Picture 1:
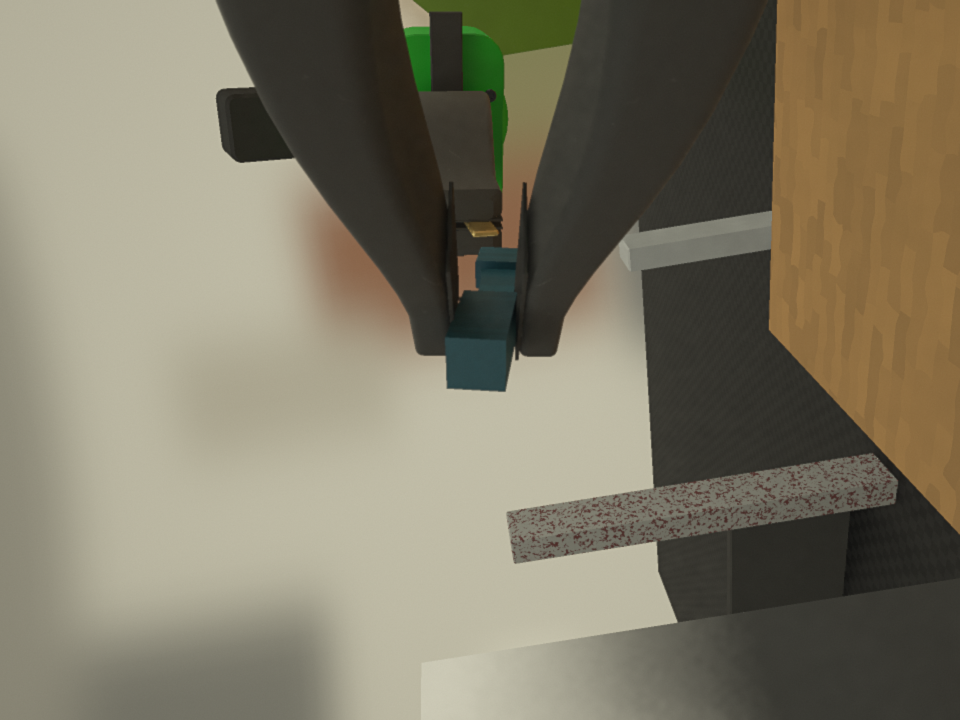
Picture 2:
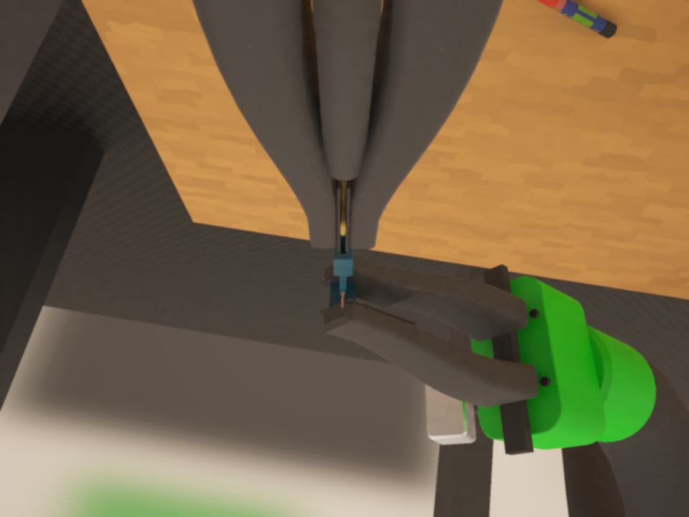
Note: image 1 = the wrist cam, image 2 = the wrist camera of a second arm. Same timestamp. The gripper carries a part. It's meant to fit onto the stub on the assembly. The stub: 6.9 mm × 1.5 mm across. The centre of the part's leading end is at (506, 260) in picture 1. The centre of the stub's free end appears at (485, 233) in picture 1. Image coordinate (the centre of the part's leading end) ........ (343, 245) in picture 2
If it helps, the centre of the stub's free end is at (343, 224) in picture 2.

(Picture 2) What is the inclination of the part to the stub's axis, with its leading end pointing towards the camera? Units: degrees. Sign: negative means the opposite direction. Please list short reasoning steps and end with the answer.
Leading end at (343, 245)
30 mm back along its center line: (342, 290)
If it were straight, that would be at (343, 266)
The difference has a component of 25.0 px towards the camera
At about 2.5 px/mm, that's 25.0 / 2.5 = 10.0 mm
Its tail end leans asin(10.0 / 30) = 19° that way, so its leading end points away from the camera
=> -19
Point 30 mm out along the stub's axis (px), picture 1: (514, 273)
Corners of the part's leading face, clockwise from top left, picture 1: (480, 246), (532, 248), (531, 275), (480, 273)
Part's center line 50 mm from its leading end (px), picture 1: (479, 353)
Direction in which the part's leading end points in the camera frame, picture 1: [0.13, -0.45, 0.89]
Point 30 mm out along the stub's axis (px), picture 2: (342, 251)
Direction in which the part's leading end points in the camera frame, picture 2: [0.01, -0.57, -0.82]
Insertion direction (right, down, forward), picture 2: [0.01, -0.26, -0.97]
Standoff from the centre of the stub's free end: 21.9 mm
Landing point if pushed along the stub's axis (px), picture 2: (344, 224)
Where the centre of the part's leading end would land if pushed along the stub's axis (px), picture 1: (486, 233)
